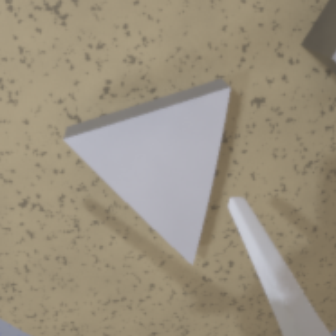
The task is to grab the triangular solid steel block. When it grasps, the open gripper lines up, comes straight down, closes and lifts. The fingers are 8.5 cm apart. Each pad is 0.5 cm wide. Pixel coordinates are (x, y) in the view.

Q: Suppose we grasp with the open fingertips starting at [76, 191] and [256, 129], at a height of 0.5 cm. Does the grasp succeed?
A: Yes
